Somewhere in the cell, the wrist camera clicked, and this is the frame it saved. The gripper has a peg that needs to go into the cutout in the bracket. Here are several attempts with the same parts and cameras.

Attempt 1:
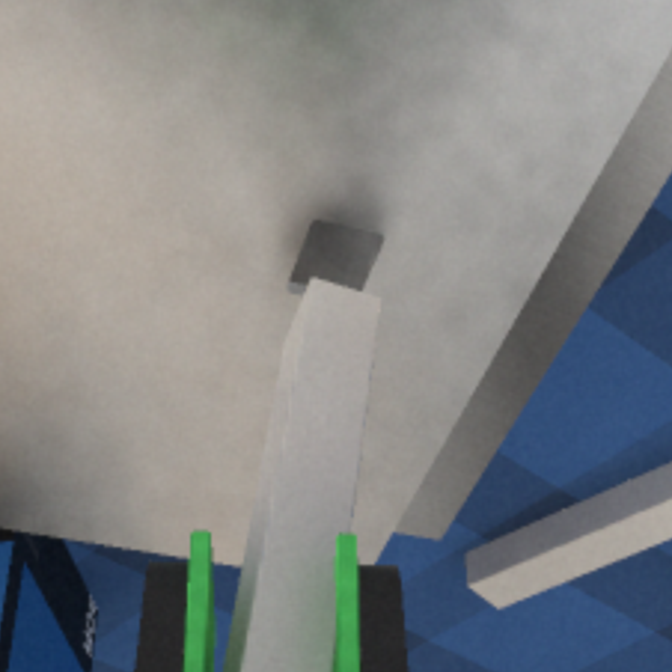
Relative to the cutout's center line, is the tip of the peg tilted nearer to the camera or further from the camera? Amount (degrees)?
further, 1°
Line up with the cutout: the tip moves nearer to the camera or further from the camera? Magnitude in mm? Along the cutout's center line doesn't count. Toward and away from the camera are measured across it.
nearer, 2.1 mm

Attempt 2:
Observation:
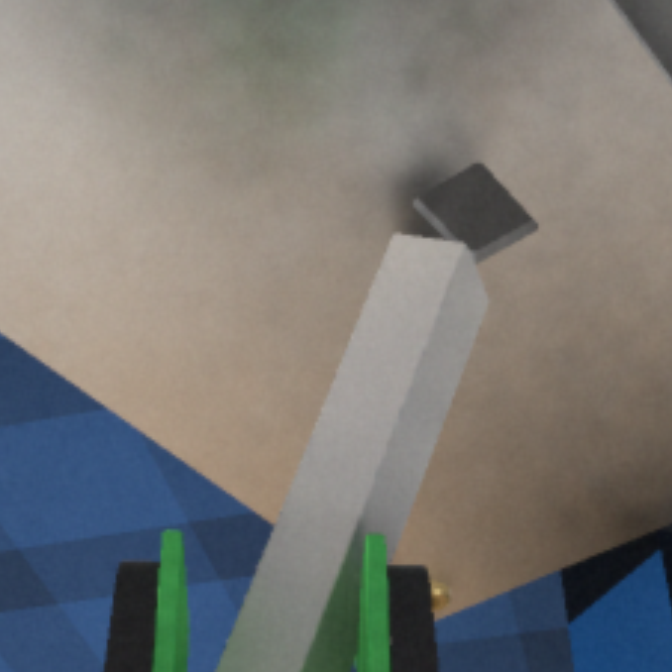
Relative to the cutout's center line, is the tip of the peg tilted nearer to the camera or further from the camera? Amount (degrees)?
nearer, 16°
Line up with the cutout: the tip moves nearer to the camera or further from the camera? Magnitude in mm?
nearer, 2.0 mm

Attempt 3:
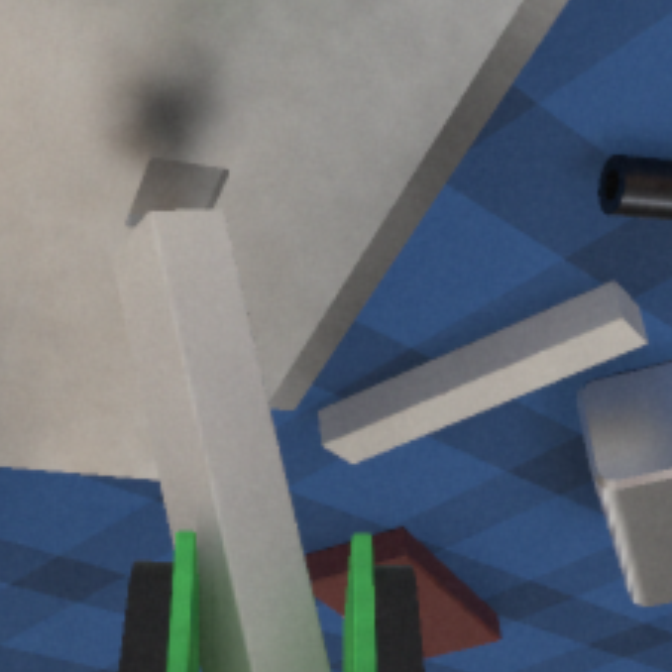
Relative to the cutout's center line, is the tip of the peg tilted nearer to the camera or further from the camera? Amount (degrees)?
nearer, 17°
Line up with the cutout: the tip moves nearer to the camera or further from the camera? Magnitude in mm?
further, 3.3 mm
